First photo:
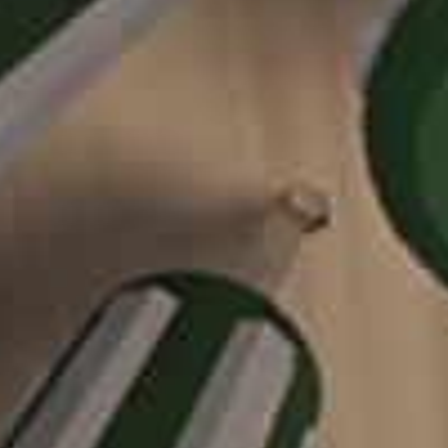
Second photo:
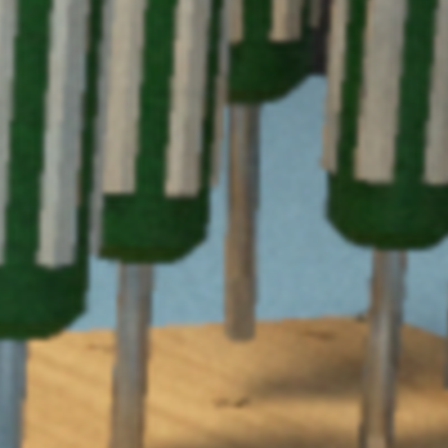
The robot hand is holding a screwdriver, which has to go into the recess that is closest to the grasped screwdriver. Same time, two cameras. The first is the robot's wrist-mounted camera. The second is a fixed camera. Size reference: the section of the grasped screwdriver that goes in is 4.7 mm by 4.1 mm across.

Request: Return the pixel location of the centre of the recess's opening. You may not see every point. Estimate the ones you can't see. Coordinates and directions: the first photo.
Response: [301, 211]
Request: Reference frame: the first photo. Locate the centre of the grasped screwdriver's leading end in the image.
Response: [276, 233]
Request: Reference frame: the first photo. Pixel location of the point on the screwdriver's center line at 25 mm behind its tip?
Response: [232, 322]
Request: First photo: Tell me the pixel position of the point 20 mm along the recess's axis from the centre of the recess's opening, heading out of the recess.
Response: [252, 288]
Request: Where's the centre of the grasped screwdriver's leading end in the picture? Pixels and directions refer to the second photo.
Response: [239, 339]
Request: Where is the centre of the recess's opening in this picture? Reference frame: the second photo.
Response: [230, 401]
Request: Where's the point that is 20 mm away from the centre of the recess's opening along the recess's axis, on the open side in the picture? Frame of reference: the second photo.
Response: [239, 268]
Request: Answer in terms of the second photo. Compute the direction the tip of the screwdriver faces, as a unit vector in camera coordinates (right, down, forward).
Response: [0.05, 0.94, 0.34]
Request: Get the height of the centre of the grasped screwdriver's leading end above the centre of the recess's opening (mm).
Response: 9.7
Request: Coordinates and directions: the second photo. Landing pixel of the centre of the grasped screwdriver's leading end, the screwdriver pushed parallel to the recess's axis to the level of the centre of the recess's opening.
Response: [234, 403]
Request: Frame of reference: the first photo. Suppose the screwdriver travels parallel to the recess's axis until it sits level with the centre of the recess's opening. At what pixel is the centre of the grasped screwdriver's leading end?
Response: [299, 198]
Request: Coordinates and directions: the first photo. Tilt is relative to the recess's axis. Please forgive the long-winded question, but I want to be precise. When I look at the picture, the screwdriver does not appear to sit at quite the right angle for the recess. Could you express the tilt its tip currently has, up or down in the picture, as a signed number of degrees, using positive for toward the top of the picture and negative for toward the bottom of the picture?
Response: -3°
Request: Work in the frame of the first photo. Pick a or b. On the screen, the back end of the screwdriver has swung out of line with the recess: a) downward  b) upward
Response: b
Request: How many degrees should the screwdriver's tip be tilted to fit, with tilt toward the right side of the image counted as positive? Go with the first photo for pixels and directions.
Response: 5°
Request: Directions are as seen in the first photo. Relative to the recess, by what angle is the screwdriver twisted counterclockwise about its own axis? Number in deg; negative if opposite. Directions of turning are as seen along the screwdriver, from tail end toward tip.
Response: 2
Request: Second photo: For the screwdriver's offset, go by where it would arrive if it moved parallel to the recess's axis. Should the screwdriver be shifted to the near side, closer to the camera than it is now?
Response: No
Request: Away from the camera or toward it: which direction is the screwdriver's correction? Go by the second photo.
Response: Away from the camera.
